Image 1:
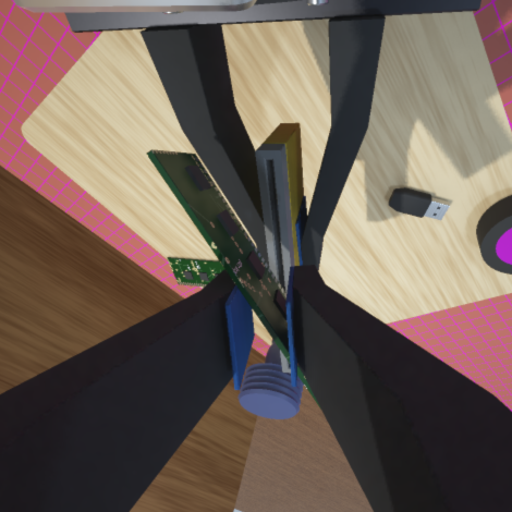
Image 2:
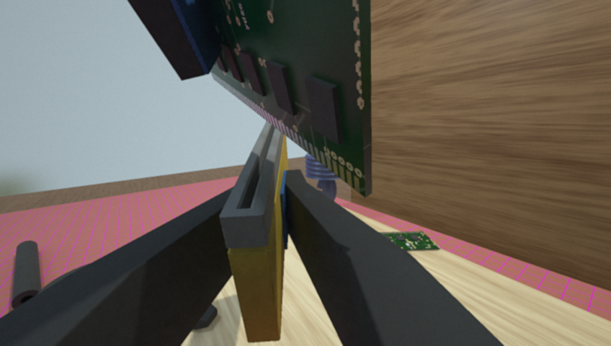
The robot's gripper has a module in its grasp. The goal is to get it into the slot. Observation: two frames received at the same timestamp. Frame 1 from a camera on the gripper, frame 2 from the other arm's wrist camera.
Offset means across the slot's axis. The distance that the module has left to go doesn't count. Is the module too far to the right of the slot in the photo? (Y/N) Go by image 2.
N

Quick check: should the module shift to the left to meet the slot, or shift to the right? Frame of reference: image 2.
It should shift to the right.

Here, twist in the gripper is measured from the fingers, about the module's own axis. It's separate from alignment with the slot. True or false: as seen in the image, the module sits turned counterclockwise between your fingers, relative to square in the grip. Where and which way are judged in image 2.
True

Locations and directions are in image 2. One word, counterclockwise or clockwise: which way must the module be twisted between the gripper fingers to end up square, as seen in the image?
clockwise

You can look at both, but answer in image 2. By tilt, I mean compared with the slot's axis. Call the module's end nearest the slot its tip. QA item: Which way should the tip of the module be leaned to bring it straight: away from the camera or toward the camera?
The tip should be leaned 17° toward the camera.

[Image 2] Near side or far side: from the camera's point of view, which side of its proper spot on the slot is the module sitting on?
Near side

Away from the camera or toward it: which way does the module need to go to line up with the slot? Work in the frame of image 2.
away

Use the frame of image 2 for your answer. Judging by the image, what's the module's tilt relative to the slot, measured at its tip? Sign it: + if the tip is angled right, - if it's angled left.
12°

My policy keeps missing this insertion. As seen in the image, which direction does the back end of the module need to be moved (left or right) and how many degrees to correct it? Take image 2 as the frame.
Right, 12 degrees

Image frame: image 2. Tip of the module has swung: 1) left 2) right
2

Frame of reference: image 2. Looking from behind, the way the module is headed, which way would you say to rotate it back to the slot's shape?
Clockwise.

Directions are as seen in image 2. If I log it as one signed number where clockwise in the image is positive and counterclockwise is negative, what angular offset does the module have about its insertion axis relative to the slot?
-29°

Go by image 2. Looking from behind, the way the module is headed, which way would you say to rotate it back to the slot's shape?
Clockwise.
